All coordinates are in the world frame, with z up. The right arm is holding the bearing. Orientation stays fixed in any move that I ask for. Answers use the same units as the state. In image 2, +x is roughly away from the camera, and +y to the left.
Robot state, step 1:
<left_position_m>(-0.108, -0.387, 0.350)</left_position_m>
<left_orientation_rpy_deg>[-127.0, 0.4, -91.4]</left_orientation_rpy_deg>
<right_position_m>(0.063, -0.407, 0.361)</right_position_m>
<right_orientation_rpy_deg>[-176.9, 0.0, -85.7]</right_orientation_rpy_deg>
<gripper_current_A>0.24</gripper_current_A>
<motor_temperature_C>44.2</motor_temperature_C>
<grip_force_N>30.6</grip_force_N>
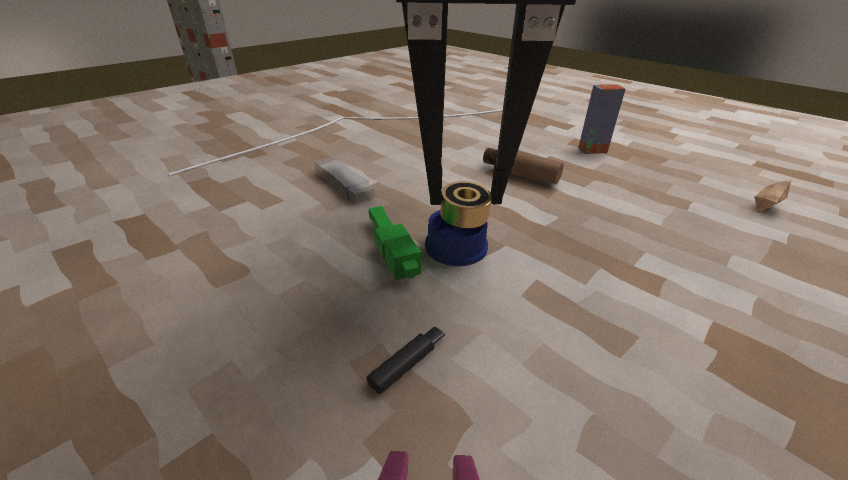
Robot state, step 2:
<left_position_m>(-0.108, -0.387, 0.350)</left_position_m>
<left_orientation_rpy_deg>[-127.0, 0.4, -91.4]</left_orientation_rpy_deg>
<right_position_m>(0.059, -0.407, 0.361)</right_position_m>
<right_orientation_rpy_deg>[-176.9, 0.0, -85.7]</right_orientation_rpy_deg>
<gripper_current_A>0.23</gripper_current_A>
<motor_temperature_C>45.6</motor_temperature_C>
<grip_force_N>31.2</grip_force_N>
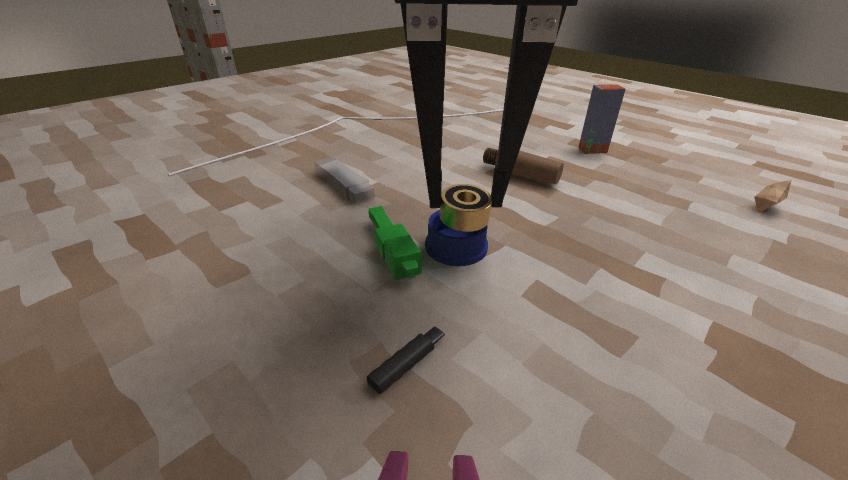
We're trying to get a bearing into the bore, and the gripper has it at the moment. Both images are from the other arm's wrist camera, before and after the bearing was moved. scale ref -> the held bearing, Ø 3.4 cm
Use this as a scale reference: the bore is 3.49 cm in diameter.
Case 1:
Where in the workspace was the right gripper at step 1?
(0.063, -0.407, 0.361)
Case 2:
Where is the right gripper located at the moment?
(0.059, -0.407, 0.361)
